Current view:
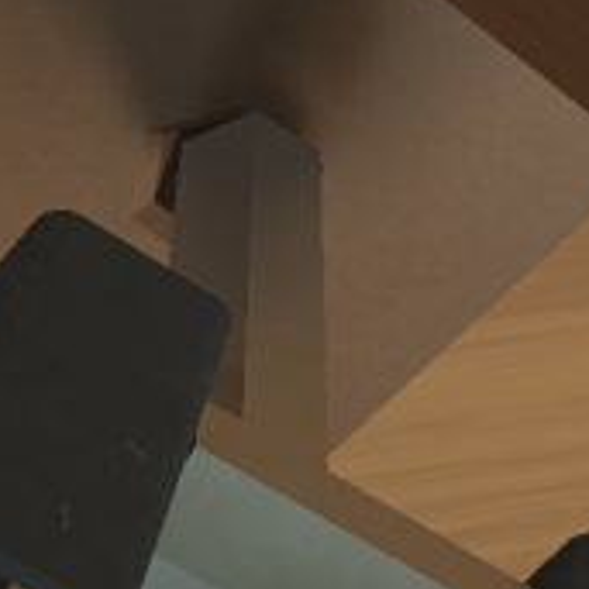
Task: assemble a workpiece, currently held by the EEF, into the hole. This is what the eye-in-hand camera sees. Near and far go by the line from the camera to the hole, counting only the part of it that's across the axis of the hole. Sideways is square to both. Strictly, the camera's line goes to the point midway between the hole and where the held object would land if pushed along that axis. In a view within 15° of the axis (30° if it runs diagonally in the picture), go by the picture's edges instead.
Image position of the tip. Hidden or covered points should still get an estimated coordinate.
[247, 180]
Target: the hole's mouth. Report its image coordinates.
[226, 191]
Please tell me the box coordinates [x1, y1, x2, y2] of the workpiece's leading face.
[185, 120, 309, 239]
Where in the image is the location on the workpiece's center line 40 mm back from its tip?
[232, 539]
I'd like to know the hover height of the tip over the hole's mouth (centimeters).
0.2 cm
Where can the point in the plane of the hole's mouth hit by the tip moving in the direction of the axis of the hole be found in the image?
[254, 158]
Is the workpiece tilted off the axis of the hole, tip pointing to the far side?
Yes
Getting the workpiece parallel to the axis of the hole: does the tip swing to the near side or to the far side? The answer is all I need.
Near side
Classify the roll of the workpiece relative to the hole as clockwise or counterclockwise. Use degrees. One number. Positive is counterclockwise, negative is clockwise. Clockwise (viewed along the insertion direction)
5.1
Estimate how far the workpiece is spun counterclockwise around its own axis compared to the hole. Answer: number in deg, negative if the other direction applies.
5.1
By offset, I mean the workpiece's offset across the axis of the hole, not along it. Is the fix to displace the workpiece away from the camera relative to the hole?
Yes
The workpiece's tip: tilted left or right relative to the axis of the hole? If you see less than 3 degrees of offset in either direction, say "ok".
Left
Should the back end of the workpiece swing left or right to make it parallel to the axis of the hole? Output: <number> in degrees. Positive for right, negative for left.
-5.6
